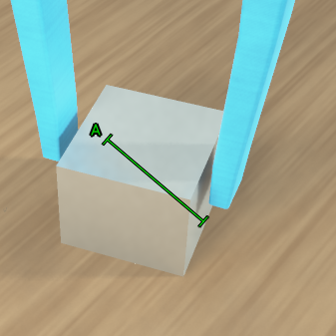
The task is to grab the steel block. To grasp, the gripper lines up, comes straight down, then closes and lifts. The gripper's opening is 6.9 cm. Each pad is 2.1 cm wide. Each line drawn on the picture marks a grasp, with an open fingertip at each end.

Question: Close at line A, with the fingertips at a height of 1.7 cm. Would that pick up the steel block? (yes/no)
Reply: no
